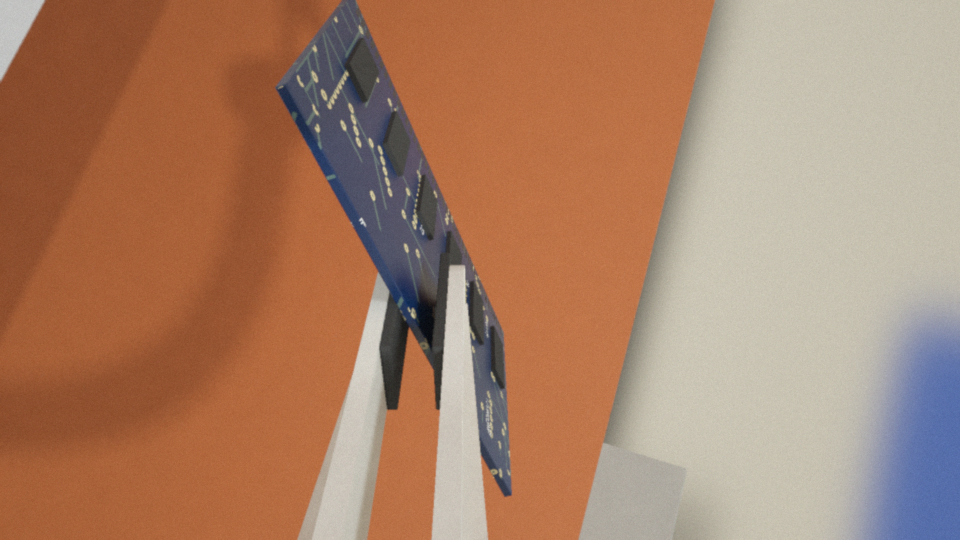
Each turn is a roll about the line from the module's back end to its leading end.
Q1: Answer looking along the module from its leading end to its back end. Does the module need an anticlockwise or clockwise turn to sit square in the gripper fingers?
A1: Anticlockwise

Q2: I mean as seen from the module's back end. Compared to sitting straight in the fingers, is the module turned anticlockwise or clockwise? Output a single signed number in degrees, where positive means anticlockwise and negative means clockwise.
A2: 20

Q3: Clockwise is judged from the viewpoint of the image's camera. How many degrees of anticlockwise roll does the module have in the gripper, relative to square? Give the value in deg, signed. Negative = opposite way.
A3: 20
